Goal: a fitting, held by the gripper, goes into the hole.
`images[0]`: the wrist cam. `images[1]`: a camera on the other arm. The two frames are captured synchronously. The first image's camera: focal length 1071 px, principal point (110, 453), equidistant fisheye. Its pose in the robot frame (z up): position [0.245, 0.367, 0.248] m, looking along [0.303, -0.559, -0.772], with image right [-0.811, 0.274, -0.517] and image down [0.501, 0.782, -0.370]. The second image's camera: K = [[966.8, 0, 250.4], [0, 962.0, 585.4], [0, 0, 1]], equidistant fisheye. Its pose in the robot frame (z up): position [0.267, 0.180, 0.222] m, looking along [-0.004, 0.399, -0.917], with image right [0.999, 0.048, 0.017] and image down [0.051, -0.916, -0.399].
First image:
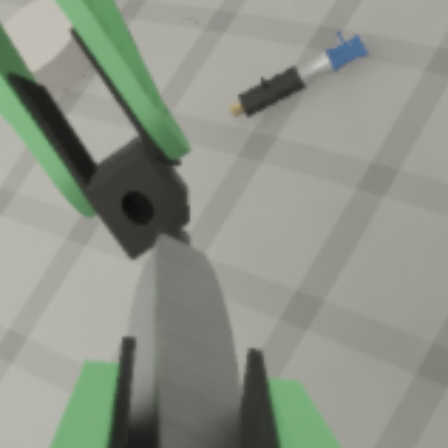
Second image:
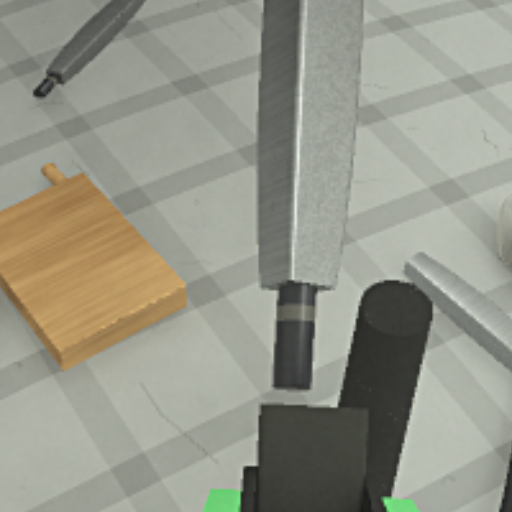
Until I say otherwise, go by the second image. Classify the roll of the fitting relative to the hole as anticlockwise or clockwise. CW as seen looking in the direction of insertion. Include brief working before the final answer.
Across its tip, its midline runs from (276, 387) to (306, 390)
Matched to the hole, that would run from (273, 388) to (309, 390)
So it's rolled about 29° anticlockwise
=> anticlockwise
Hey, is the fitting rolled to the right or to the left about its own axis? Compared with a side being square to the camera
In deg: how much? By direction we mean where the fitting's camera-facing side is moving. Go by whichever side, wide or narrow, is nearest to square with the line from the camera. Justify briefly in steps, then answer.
Across its tip, its midline runs from (276, 387) to (306, 390)
Square to the camera, that would run from (273, 388) to (309, 390)
So it's rolled about 30° to the right
=> 30 deg right
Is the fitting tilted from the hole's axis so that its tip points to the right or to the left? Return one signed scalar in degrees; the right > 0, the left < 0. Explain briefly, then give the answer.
Tip at (291, 389)
50 mm back along its center line: (312, 17)
If it were straight, that would be at (309, 11)
The difference has a component of 2.9 px to the right
At about 7.82 px/mm, that's 2.9 / 7.82 = 0.4 mm
Its rear end leans asin(0.4 / 50) = 0° that way
=> 0
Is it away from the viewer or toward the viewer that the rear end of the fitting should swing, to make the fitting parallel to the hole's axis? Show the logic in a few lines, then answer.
Tip at (291, 389)
50 mm back along its center line: (312, 17)
If it were straight, that would be at (309, 11)
The difference has a component of 5.6 px away from the viewer
At about 3.03 px/mm, that's 5.6 / 3.03 = 1.8 mm
Its rear end leans asin(1.8 / 50) = 2° that way, so its tip points toward the viewer
=> toward
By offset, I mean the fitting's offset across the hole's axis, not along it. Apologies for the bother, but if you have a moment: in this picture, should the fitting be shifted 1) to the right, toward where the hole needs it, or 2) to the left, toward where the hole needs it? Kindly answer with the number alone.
1
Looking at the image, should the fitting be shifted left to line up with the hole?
No
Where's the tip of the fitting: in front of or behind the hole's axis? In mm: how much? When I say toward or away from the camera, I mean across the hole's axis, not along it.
6.7 mm behind
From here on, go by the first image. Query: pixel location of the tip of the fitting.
(173, 237)
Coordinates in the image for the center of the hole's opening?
(137, 208)
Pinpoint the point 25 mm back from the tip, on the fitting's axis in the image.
(175, 291)
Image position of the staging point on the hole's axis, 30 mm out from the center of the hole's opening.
(130, 261)
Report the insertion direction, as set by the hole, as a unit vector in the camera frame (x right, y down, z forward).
[0.05, -0.45, 0.89]
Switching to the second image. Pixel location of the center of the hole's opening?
(311, 407)
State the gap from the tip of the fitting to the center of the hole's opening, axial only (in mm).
2.2
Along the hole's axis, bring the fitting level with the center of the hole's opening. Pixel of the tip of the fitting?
(290, 406)
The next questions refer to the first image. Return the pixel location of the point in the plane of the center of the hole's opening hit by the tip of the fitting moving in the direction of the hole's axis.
(173, 234)
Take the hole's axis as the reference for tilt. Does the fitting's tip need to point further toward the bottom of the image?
Yes
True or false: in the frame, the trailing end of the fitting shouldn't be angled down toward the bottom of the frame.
True
